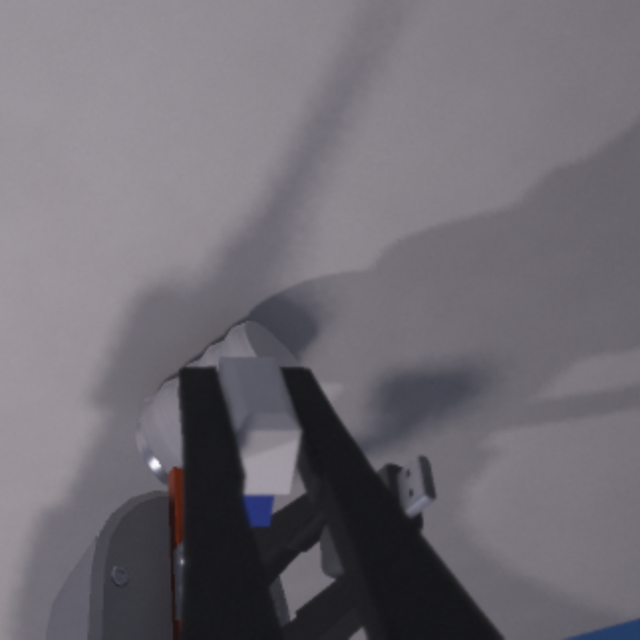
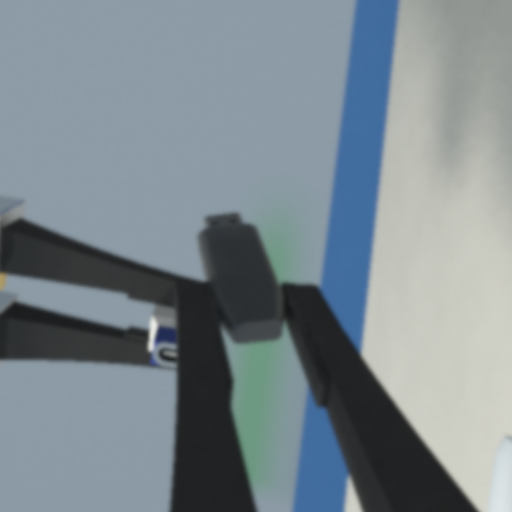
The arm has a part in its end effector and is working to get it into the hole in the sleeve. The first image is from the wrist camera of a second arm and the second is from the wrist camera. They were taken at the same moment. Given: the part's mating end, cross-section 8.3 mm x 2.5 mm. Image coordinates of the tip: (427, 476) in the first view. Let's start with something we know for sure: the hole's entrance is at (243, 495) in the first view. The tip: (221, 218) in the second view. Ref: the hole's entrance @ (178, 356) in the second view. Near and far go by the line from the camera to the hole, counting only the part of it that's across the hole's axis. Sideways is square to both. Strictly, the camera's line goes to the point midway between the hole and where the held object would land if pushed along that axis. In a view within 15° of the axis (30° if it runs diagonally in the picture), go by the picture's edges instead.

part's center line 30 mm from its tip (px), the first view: (340, 548)
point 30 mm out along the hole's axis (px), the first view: (227, 607)
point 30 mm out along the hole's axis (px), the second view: (164, 434)
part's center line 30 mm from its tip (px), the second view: (251, 316)
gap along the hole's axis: 3 mm
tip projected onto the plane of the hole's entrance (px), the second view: (221, 214)
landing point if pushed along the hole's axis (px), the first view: (431, 462)
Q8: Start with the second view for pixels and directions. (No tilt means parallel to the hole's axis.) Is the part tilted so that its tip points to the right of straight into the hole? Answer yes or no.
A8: no
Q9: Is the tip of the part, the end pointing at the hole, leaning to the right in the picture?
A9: No
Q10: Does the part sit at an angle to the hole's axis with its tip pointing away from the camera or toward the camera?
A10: toward
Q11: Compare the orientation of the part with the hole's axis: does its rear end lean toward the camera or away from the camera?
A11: away
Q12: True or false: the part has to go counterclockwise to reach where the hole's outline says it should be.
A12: False.
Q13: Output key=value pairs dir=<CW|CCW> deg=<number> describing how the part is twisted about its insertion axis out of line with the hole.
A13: dir=CCW deg=11
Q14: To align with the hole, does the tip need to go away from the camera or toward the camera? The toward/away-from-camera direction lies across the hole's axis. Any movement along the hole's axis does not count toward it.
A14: away
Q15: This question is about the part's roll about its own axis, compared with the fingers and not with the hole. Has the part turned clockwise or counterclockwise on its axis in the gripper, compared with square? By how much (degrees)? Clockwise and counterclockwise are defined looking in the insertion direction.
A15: counterclockwise, 9 degrees
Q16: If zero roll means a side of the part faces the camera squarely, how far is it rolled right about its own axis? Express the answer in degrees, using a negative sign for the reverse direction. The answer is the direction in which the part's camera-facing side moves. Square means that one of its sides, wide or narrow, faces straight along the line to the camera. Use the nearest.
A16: 10
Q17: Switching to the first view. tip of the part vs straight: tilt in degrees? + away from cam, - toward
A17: -3°
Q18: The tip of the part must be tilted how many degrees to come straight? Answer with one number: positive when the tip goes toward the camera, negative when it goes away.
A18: -3°
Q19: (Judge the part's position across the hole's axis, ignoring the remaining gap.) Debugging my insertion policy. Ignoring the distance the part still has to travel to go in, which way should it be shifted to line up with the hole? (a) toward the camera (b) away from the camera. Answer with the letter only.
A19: a
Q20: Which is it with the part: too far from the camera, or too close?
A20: Too far from the camera, 21 mm.
